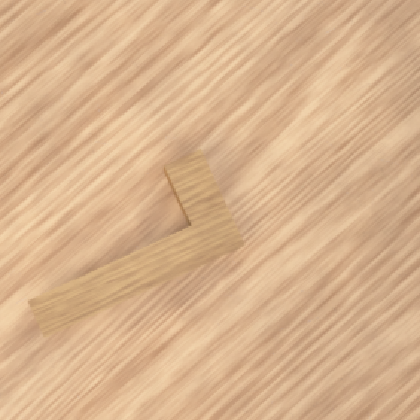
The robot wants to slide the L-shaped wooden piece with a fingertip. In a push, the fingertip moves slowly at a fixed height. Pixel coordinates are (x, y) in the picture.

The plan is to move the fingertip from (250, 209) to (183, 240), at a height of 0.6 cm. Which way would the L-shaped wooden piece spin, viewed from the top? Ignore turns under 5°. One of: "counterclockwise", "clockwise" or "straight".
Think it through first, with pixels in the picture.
In the picture, it goes mostly left.
The center of mass is at (150, 253).
The push's line passes through the center of mass.
Pushing left, through the center of mass, slides it with almost no turn.
Answer: straight
